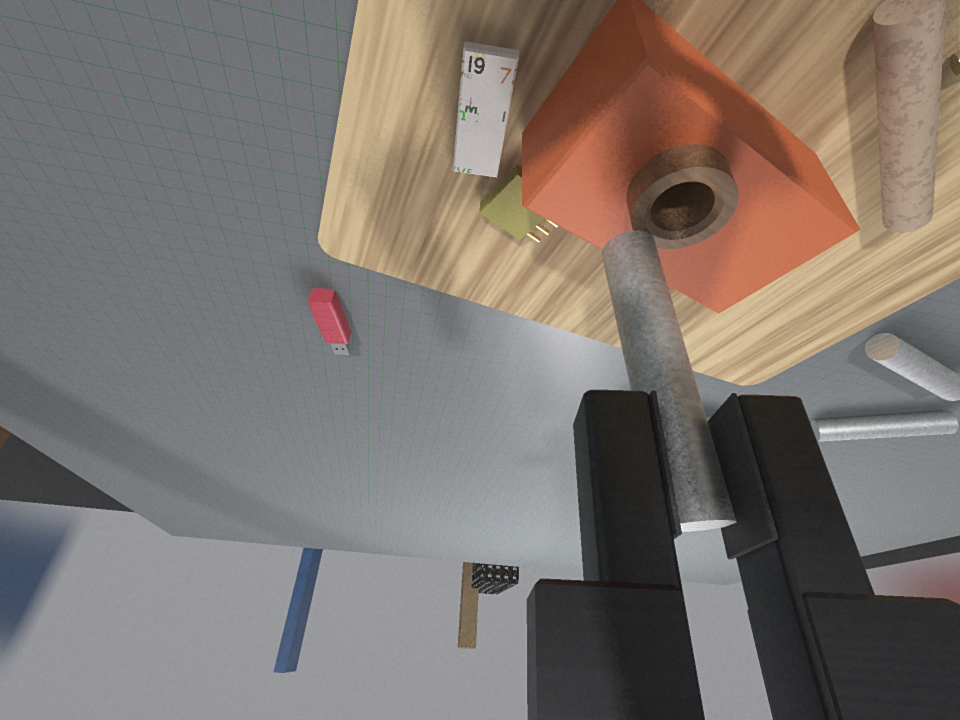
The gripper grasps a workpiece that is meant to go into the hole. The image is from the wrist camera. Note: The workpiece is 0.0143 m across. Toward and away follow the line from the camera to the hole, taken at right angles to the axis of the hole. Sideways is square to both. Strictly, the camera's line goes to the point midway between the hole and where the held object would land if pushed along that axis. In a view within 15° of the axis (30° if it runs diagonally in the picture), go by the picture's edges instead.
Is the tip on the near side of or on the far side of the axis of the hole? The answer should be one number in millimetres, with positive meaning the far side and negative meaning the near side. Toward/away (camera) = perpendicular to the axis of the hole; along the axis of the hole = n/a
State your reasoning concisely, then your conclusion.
Tip at x=627, y=248, hole at x=683, y=211
Gap along the axis ≈ 2.4 mm
Pushed straight in, it lands at x=626, y=242
Its miss has a component of 13.3 px to the far side
Scale that way ≈ 2.74 px/mm
Offset = 13.3 / 2.74 = 4.9 mm
So: +4.9
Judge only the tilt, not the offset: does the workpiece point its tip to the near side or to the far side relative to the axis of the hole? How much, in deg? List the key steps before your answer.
Tip at x=627, y=248
50 mm back along its center line: x=670, y=418
If it were straight, that would be at x=656, y=409
The difference has a component of 12.2 px to the far side
At about 2.03 px/mm, that's 12.2 / 2.03 = 6.0 mm
Its rear end leans asin(6.0 / 50) = 7° that way, so its tip points to the near side
So: 7° to the near side
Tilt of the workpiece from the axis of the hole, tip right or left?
left
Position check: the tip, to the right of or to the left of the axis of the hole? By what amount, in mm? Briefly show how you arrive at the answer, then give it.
Tip at x=627, y=248, hole at x=683, y=211
Gap along the axis ≈ 2.4 mm
Pushed straight in, it lands at x=626, y=242
Its miss has a component of 62.0 px left
Scale that way ≈ 4.04 px/mm
Offset = 62.0 / 4.04 = 15.3 mm
So: 15.3 mm left
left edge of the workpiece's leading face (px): x=602, y=257
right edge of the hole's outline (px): x=716, y=201
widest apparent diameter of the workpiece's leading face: 55 px
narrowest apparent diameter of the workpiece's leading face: 32 px
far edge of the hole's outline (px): x=686, y=233
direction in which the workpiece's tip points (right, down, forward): [-0.04, -0.88, 0.47]
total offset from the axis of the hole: 16.1 mm
